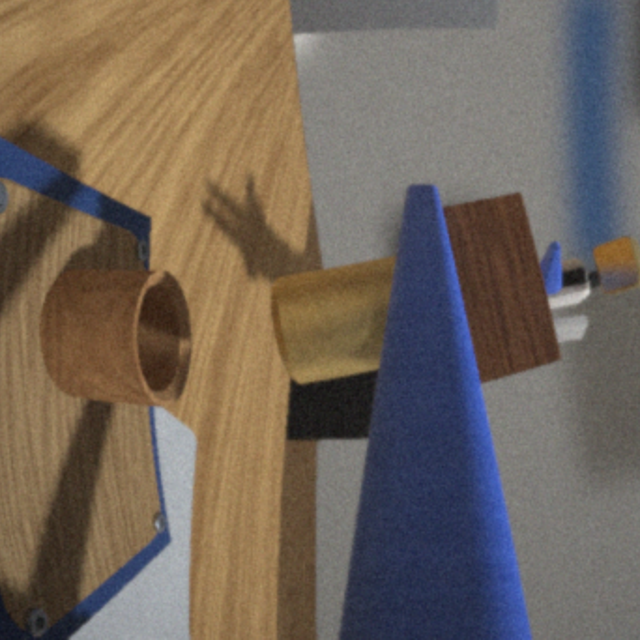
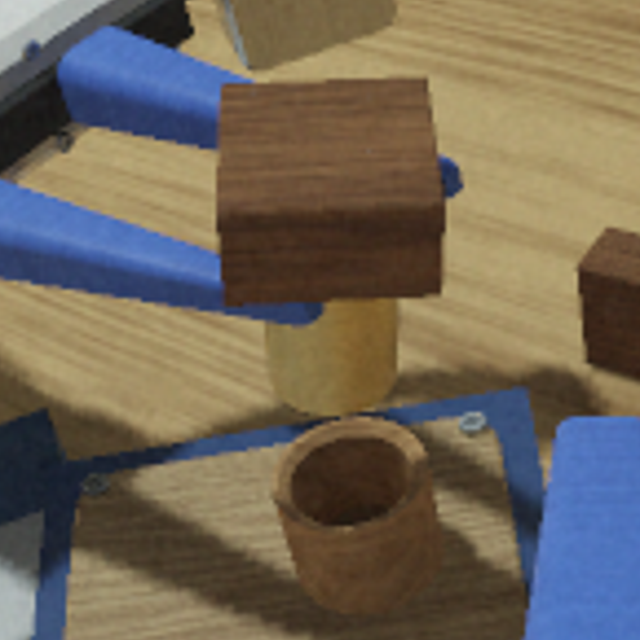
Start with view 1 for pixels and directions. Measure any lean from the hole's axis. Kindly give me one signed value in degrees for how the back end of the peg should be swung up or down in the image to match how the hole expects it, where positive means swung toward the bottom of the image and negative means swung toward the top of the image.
+9°

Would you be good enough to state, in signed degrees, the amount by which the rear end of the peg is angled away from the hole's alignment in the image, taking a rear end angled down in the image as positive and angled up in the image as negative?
-9°

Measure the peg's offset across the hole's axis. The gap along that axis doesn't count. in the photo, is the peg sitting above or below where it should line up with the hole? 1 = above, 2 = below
1

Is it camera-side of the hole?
No.

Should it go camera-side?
Yes.

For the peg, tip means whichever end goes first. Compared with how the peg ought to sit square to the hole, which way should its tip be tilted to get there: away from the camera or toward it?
Away from the camera
